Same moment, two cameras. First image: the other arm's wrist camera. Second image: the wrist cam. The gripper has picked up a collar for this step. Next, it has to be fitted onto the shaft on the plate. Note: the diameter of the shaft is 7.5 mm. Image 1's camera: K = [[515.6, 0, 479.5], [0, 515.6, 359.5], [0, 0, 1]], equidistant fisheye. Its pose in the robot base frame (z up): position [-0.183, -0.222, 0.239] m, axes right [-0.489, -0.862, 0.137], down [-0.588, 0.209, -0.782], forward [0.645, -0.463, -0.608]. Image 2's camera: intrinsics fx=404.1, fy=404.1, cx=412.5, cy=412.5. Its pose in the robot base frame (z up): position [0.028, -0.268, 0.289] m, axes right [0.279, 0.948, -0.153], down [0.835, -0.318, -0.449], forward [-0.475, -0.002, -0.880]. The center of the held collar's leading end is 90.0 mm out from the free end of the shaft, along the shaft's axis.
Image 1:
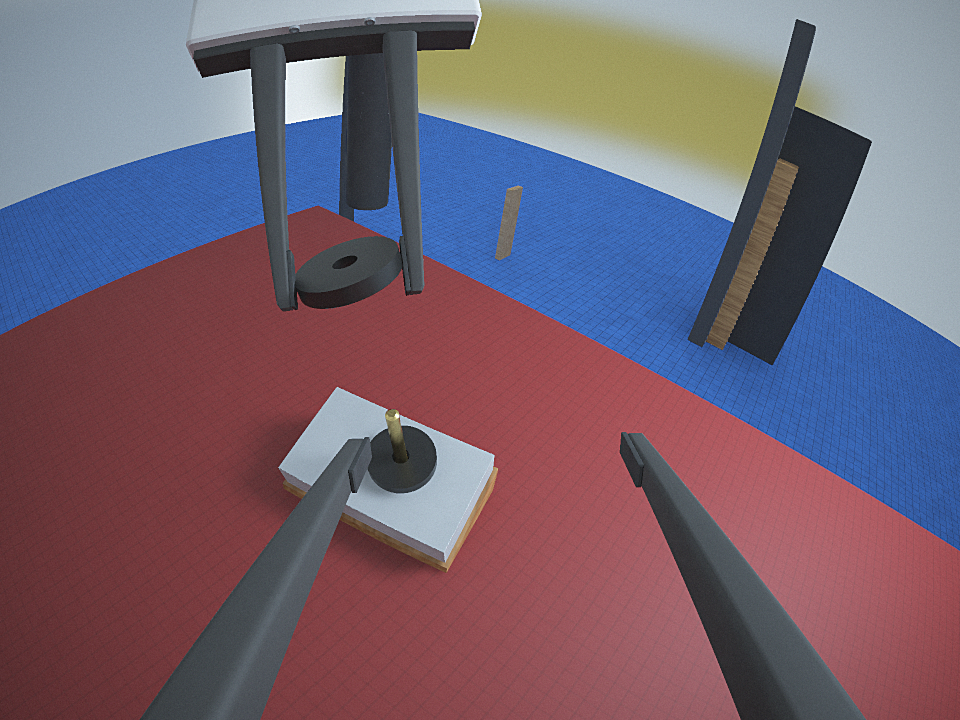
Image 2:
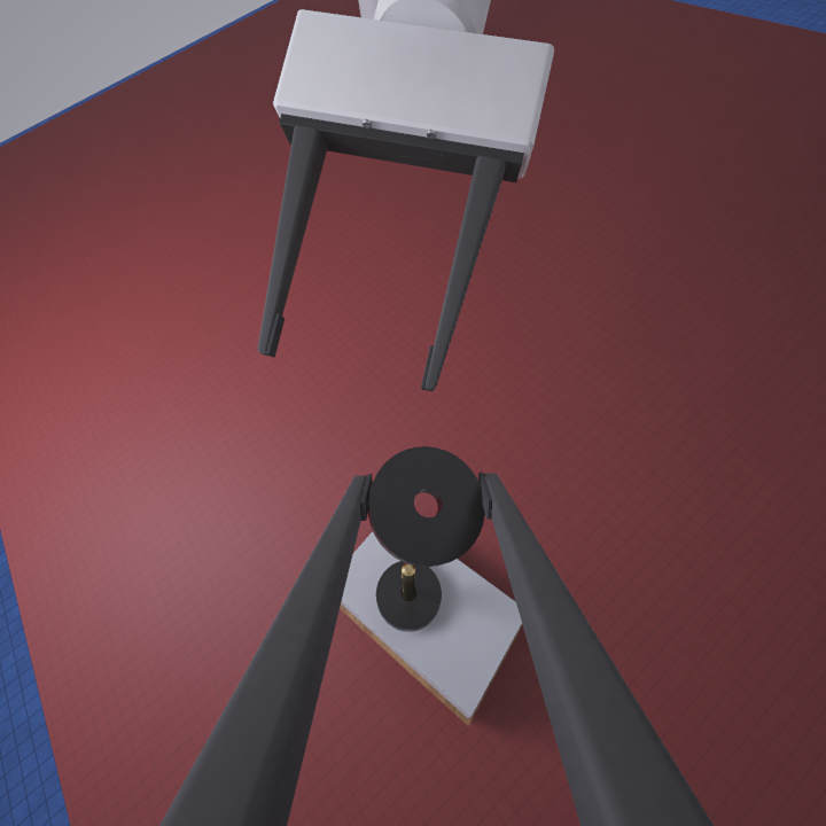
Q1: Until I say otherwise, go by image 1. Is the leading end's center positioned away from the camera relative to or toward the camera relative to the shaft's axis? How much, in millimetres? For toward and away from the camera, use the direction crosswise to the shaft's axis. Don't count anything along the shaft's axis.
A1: Away, 6.7 mm
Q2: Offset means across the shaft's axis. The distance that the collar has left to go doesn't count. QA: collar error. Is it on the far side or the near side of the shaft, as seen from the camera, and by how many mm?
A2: Far side, 6.7 mm
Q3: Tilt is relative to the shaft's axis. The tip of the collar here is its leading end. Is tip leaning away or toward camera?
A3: toward
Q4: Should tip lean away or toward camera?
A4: away
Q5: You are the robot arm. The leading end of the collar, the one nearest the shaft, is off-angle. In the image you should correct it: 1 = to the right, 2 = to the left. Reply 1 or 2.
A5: 2
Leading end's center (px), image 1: (350, 278)
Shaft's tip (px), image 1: (391, 413)
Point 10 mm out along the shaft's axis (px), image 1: (389, 402)
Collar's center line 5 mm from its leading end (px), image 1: (346, 267)
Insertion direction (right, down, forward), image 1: [-0.03, 0.62, 0.79]
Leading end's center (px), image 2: (424, 506)
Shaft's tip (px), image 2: (408, 568)
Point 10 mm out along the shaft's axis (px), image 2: (408, 562)
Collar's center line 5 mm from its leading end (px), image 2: (427, 504)
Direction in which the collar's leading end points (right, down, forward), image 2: [-0.17, 0.39, 0.91]
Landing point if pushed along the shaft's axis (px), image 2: (419, 580)
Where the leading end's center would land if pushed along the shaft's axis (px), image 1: (378, 405)
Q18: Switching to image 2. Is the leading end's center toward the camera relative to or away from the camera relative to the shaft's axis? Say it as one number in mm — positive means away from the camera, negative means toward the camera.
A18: -6.2
